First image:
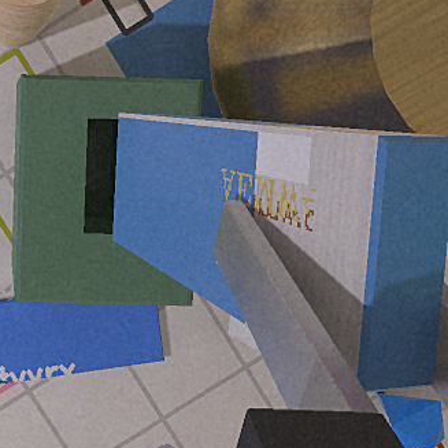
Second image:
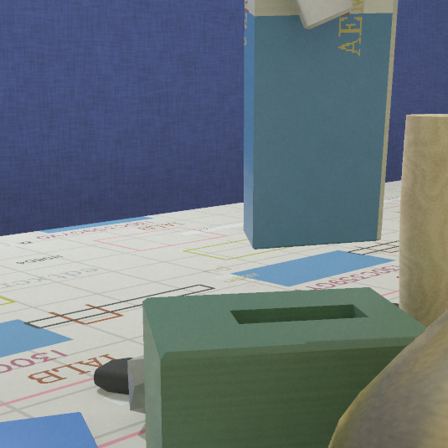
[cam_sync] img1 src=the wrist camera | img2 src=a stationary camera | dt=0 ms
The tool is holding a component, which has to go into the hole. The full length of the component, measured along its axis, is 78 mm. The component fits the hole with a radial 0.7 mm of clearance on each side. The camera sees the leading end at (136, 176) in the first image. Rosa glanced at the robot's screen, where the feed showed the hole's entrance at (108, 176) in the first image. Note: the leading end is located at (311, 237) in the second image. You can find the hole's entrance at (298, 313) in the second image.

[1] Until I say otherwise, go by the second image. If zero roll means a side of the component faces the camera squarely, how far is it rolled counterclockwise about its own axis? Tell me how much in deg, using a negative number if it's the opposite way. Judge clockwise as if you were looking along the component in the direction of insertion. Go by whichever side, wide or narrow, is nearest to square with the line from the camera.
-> 16
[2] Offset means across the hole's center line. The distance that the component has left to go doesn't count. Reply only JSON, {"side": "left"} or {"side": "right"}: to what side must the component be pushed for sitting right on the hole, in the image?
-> {"side": "left"}
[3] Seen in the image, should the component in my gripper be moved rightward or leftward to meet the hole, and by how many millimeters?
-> Leftward, 3.1 mm
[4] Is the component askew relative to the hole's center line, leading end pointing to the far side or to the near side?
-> Far side
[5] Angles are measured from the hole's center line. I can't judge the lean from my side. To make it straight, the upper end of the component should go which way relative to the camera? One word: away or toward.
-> away
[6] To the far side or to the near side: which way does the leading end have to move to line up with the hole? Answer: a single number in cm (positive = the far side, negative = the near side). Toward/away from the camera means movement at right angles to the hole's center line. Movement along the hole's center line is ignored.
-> 0.25
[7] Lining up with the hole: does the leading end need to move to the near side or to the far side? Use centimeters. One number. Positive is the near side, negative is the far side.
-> -0.25
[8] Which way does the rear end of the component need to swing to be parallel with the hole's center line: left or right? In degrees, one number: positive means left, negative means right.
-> 1
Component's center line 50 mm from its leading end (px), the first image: (262, 218)
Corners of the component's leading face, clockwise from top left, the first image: (120, 115), (158, 116), (151, 235), (114, 236)
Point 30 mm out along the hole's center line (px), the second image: (299, 198)
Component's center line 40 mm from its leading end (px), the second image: (317, 78)
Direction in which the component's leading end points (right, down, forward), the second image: [0.00, 0.92, 0.39]
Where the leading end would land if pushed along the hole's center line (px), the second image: (310, 316)
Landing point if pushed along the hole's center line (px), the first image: (119, 169)
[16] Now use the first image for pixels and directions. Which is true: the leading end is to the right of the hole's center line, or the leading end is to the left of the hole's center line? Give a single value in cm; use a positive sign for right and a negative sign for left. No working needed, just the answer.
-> 0.32
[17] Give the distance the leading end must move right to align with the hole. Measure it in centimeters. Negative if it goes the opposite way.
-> -0.32
